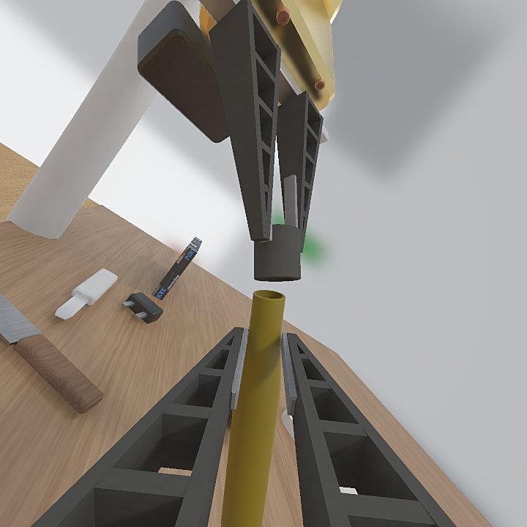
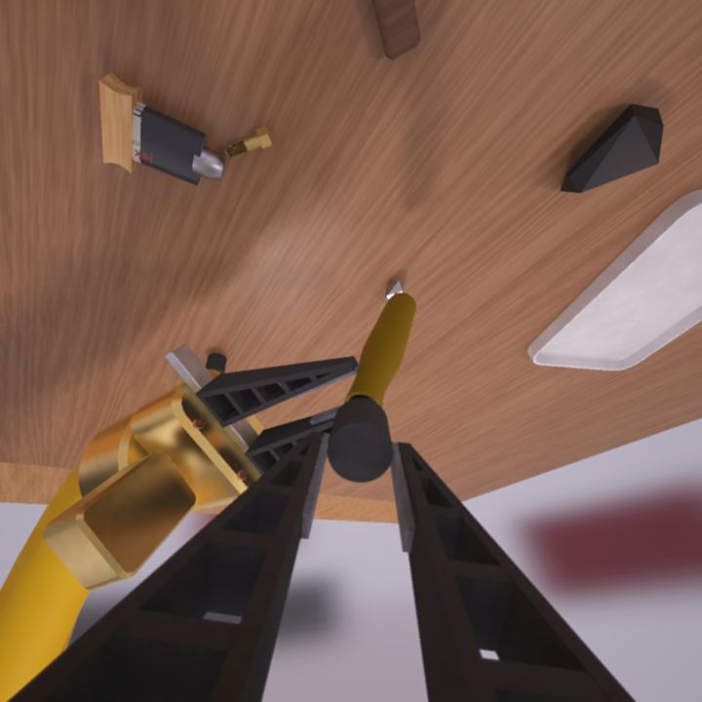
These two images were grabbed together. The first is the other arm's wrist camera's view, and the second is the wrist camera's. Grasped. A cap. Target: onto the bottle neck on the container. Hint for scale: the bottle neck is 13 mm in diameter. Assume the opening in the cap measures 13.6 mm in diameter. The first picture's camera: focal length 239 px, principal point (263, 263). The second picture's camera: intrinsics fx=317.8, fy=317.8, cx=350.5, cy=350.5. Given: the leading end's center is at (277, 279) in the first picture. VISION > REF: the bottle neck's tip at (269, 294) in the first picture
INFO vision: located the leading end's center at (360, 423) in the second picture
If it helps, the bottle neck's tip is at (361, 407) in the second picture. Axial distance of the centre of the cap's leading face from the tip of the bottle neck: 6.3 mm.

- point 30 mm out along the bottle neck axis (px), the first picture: (278, 217)
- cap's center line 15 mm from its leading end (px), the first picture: (276, 242)
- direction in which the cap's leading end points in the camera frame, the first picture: [0.00, 0.99, -0.17]
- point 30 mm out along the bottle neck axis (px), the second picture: (335, 472)
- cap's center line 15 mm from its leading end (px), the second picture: (360, 445)
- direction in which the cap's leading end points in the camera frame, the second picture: [0.04, -0.20, 0.98]
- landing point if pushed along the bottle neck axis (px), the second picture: (364, 412)
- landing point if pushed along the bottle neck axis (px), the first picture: (275, 295)
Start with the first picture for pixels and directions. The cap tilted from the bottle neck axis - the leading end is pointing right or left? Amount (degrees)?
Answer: right, 8°
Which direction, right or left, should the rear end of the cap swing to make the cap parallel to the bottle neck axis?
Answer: right
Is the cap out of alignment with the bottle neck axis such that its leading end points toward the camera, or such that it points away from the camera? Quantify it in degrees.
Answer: toward, 19°
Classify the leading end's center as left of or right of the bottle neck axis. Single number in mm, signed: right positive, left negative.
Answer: 2.3
